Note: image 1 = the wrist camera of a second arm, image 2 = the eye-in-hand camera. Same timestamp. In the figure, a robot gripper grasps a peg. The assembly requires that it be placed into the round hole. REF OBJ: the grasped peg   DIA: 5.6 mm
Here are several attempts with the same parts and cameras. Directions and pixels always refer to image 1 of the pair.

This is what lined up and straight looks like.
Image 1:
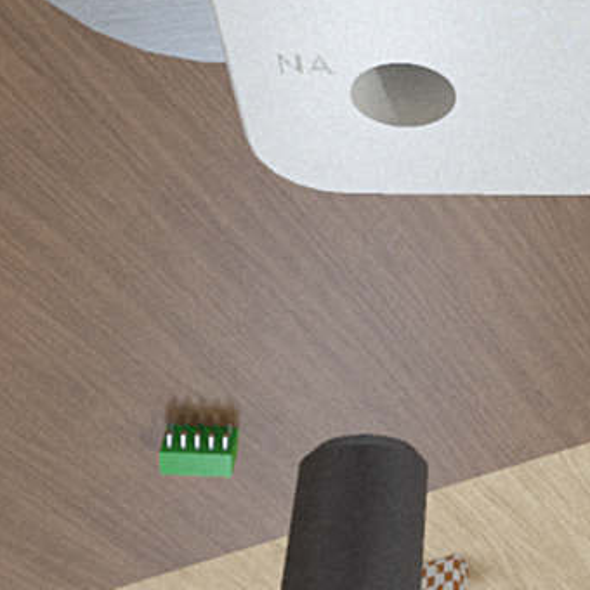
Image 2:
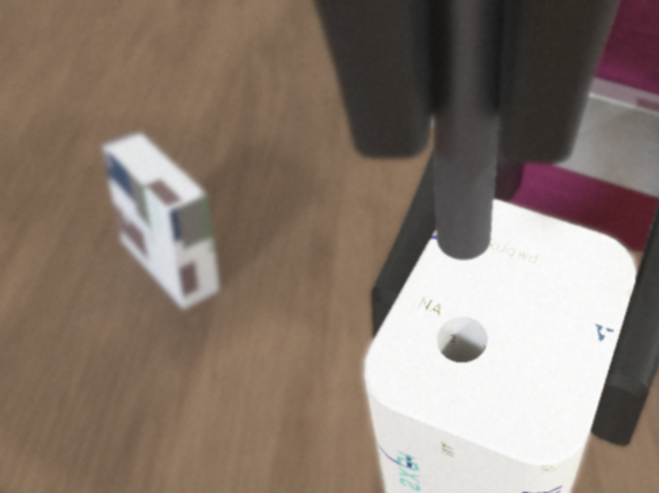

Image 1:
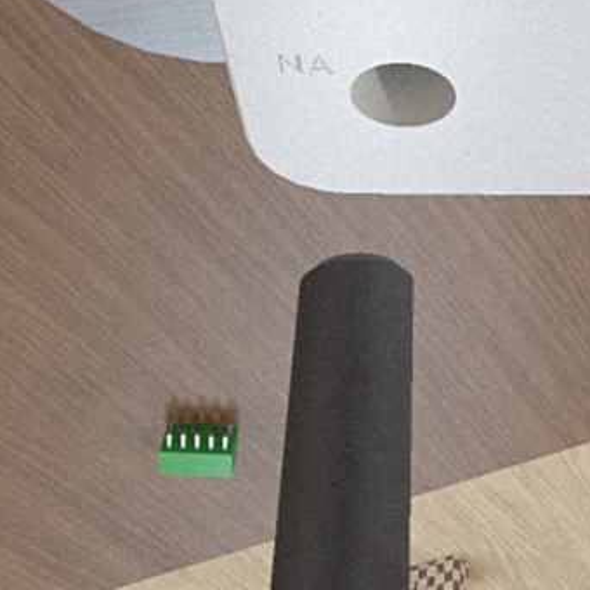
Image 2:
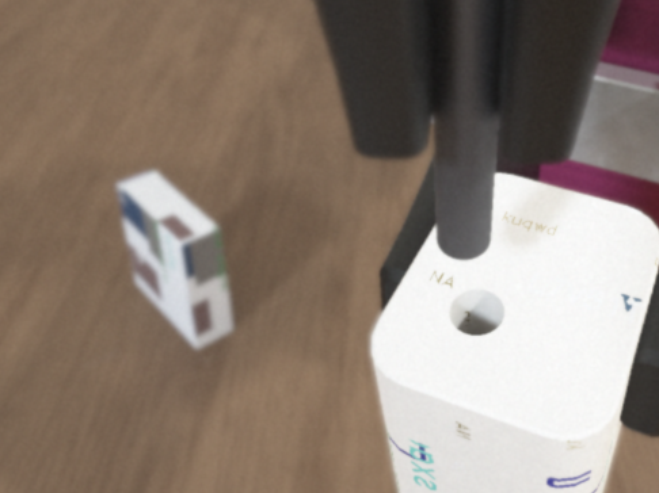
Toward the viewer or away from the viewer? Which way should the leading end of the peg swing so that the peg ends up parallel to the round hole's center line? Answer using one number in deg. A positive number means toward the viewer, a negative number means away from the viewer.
-2.7

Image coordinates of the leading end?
[357, 272]

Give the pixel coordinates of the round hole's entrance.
[403, 96]

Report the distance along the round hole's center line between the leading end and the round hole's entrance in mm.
11 mm

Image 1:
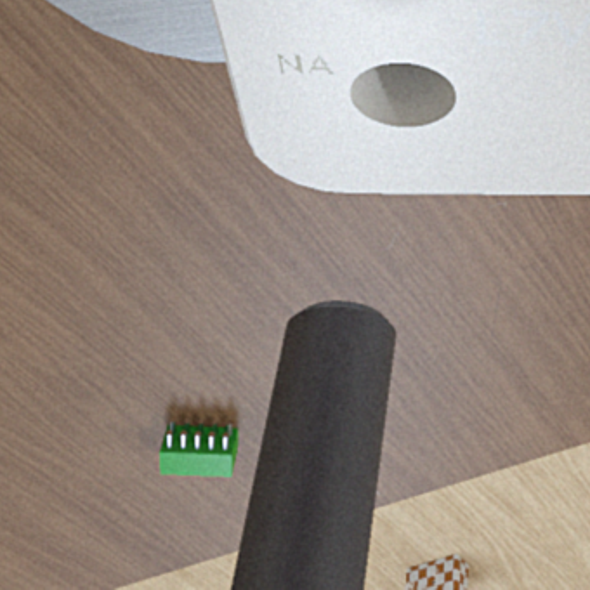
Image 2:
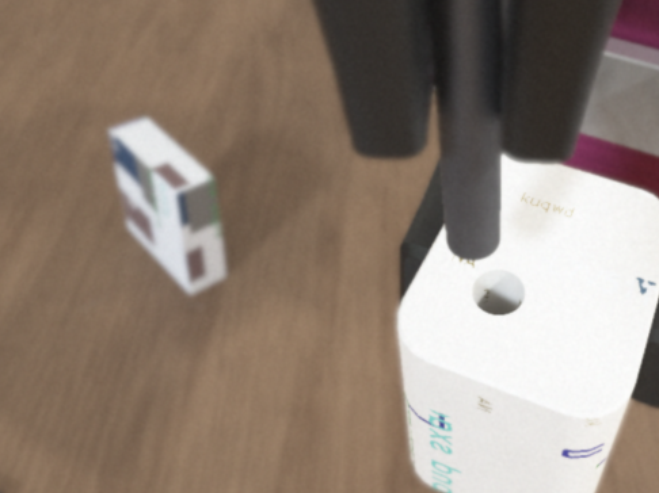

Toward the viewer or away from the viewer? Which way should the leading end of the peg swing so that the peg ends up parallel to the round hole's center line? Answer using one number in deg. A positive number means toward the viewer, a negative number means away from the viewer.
-0.9

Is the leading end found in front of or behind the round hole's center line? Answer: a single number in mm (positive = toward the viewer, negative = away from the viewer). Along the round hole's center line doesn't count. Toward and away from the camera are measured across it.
-3

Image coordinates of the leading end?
[343, 319]

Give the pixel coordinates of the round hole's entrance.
[403, 96]

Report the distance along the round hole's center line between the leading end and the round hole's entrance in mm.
12 mm
